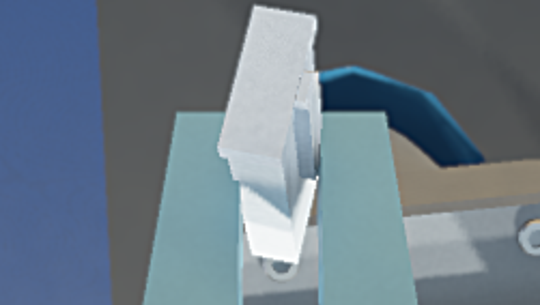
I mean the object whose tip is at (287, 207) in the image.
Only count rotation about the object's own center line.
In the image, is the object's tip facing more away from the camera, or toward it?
away
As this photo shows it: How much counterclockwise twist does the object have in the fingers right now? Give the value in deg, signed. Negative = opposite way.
-12.6
